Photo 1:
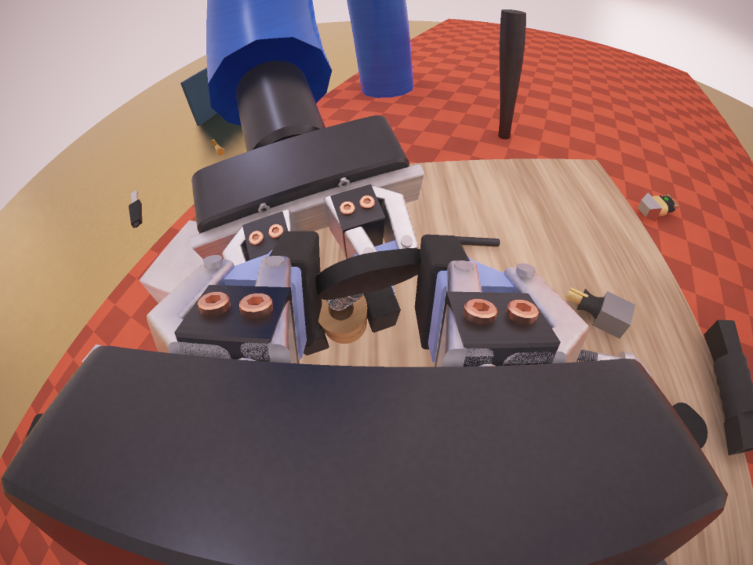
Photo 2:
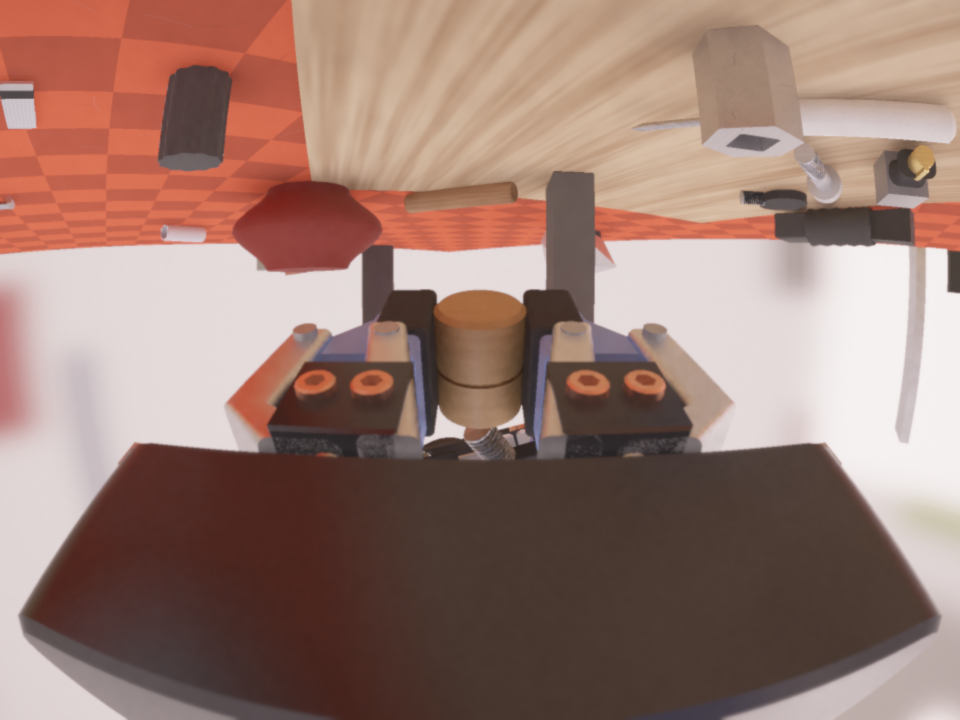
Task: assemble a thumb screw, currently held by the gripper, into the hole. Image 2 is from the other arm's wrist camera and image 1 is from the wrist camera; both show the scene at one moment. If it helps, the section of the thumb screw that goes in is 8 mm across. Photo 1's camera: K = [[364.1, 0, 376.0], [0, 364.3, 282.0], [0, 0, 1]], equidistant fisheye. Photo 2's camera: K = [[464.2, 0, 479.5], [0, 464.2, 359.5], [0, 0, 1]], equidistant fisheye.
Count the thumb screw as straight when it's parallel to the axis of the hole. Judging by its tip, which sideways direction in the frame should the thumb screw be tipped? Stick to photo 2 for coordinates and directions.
Right
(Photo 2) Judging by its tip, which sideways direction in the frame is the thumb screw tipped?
Left
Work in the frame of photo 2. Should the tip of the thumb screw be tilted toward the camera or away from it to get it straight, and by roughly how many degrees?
Away from the camera, 6°
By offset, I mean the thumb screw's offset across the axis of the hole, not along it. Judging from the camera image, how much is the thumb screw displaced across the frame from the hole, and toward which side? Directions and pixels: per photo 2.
0.7 mm toward the left
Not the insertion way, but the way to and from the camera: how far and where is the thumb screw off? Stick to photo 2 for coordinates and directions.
1.5 mm too close to the camera
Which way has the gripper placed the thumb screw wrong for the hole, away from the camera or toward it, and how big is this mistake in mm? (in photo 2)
Toward the camera, 1.5 mm.
